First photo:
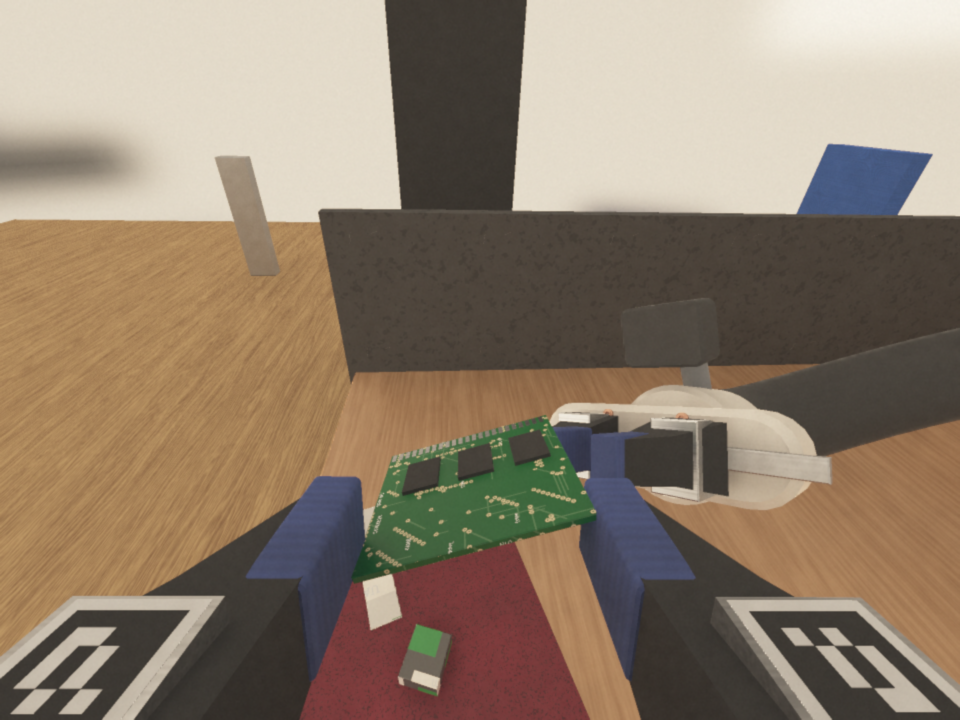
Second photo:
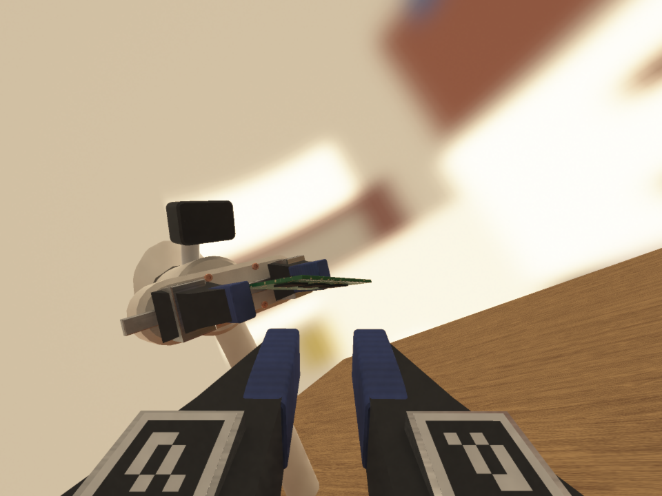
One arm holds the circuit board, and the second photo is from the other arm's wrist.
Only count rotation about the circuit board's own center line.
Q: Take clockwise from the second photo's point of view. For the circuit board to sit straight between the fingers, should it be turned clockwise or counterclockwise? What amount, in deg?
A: Counterclockwise, 16°

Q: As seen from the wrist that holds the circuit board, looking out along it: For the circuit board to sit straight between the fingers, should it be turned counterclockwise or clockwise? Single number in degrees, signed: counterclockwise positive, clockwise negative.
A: -16
